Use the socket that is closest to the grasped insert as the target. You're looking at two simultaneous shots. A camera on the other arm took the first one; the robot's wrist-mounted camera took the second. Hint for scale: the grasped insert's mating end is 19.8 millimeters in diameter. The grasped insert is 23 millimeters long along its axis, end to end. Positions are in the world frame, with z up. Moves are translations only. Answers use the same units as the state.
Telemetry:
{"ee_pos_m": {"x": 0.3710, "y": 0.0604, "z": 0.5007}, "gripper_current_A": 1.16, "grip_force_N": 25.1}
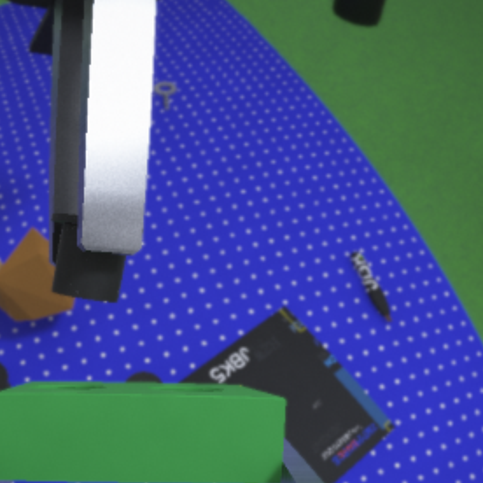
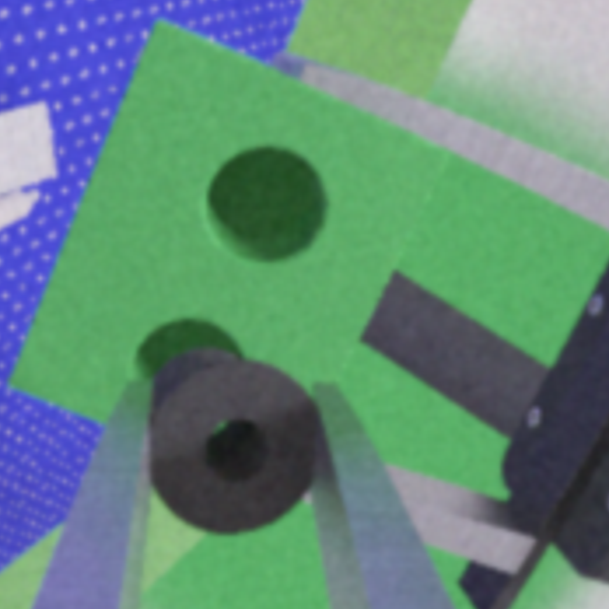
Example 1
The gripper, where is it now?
{"x": 0.3710, "y": 0.0604, "z": 0.5007}
